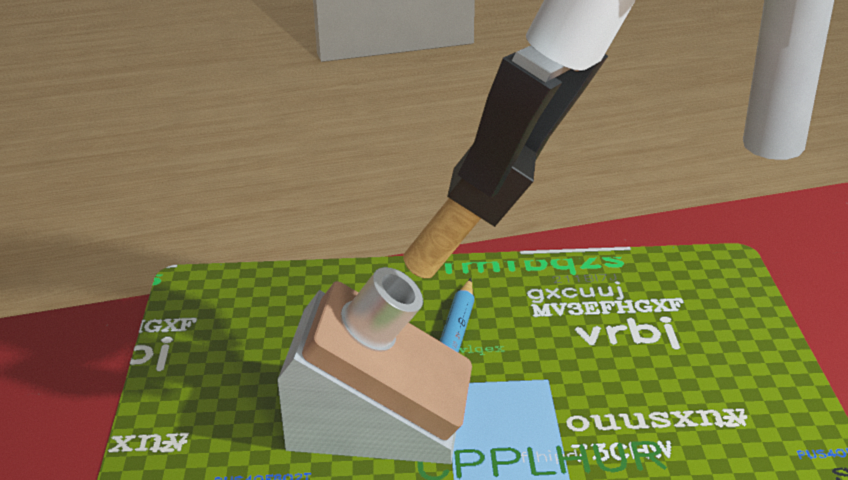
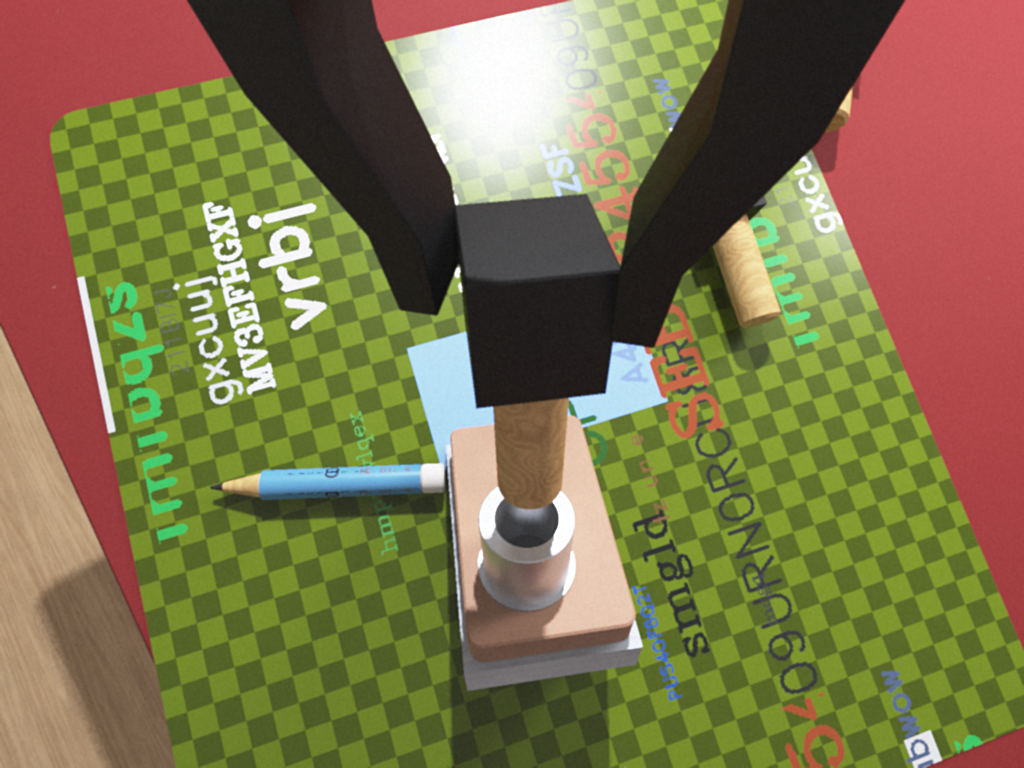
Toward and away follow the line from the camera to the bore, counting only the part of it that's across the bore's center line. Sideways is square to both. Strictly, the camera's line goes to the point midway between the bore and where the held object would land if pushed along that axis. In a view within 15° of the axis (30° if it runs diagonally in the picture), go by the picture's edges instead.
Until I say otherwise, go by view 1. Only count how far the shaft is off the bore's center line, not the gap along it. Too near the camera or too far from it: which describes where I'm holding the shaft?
Too near the camera.
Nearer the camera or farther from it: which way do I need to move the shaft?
Farther from it.
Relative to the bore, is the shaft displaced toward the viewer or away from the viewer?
Toward the viewer
